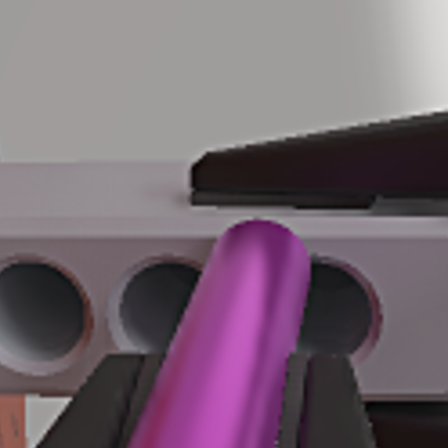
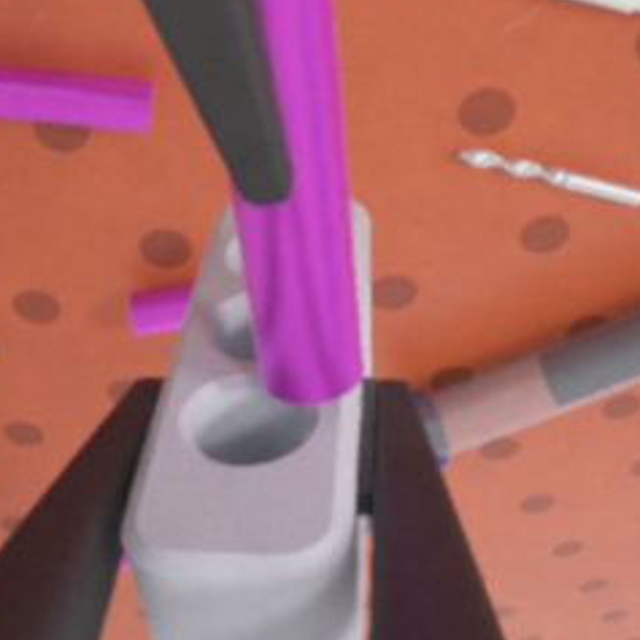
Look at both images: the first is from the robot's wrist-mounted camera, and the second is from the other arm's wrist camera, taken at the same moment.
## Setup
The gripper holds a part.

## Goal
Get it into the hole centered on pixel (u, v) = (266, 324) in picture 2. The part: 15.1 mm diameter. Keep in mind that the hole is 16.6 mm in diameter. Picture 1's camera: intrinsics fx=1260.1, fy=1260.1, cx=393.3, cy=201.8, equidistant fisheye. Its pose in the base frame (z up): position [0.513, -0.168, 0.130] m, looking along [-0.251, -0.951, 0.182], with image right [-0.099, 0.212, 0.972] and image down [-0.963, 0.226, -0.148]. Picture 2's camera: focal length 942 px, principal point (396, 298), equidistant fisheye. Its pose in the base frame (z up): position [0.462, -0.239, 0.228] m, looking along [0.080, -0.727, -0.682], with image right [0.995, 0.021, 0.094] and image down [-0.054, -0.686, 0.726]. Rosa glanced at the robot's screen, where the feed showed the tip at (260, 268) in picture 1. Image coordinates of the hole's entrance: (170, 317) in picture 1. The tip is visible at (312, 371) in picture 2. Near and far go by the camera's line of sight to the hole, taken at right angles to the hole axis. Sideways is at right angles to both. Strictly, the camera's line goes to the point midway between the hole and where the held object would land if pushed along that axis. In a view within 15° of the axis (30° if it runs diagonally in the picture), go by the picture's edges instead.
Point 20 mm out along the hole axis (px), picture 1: (145, 367)
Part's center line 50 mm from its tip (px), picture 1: (209, 427)
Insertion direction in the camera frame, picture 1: [0.00, -0.25, 0.97]
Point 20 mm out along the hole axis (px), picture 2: (255, 212)
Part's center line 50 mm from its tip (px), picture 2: (272, 32)
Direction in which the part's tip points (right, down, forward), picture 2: [0.05, 0.83, 0.55]
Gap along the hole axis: 2 mm
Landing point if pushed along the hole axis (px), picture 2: (313, 381)
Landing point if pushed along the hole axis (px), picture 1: (261, 264)
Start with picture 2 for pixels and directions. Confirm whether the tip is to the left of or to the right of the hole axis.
Right
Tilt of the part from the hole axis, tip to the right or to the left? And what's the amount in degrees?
Right, 3 degrees
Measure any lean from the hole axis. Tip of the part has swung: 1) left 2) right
2
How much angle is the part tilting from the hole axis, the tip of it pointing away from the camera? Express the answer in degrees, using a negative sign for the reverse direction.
-1
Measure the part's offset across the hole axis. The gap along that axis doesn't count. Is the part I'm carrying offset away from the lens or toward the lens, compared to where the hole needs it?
It's offset toward the lens.
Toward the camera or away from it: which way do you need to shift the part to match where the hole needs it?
Away
